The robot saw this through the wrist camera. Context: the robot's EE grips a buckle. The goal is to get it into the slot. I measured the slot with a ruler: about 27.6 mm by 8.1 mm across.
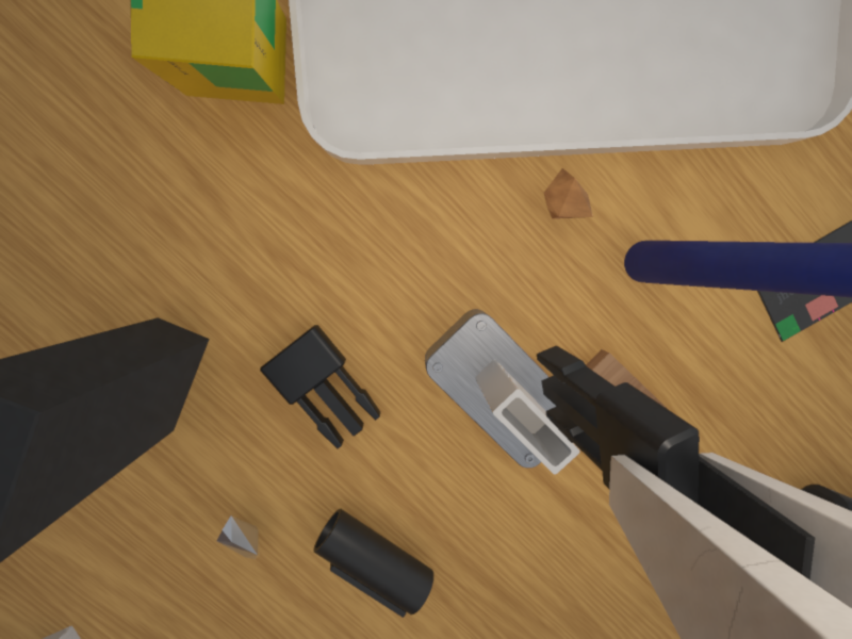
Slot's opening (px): (536, 432)
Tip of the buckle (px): (551, 382)
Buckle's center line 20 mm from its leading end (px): (593, 417)
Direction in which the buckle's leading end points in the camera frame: [-0.32, -0.35, 0.88]
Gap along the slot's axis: 9.5 mm
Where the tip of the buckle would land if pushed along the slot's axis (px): (542, 374)

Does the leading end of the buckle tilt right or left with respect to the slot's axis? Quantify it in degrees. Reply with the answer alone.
17 degrees left

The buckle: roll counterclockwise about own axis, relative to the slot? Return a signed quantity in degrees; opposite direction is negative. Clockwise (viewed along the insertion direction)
-27

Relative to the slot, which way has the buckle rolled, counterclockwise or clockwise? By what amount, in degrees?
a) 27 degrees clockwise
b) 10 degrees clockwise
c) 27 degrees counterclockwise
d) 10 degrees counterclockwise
a

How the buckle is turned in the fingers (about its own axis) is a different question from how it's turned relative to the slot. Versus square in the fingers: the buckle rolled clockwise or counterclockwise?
Counterclockwise

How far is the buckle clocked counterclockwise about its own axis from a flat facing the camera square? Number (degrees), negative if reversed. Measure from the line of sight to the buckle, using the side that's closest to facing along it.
-33

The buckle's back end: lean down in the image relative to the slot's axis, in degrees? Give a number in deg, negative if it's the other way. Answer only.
12

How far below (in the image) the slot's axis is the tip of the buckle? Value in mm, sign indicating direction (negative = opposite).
-19.9

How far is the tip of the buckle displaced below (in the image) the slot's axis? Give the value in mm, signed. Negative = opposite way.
-19.9
